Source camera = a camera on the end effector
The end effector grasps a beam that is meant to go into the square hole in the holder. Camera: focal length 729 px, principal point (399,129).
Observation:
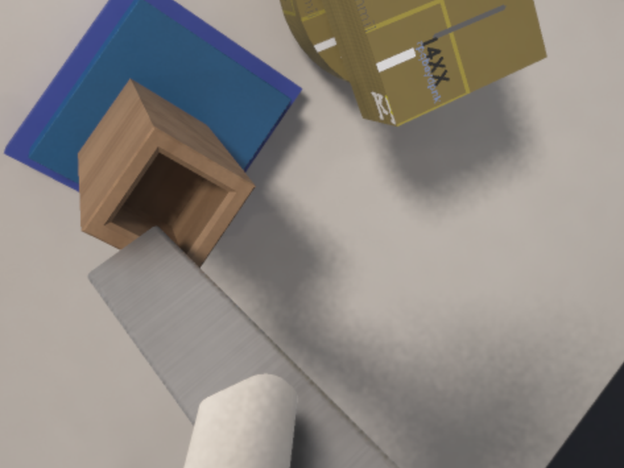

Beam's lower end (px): (142,276)
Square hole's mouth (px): (172,208)
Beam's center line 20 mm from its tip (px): (185,327)
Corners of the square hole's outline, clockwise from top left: (159,153), (230,193), (184,260), (111,223)
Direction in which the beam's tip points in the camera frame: [-0.62, -0.28, 0.73]
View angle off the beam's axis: 34.4°
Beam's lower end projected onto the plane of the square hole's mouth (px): (140,270)
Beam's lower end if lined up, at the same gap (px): (174,213)
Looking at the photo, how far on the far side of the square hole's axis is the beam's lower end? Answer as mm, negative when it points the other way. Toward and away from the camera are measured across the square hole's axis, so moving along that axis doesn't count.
+10
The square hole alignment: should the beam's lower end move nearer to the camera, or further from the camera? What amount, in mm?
10 mm nearer
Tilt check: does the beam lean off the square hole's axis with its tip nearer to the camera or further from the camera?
Nearer
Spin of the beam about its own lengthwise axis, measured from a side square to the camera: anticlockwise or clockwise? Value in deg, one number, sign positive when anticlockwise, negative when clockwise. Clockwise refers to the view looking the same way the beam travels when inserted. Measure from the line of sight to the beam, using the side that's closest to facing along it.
-2.9
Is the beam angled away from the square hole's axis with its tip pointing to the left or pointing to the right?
Left
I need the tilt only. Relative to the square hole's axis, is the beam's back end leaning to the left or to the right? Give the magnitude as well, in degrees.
13.5° right
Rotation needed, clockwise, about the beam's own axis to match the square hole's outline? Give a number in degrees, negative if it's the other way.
-26.4
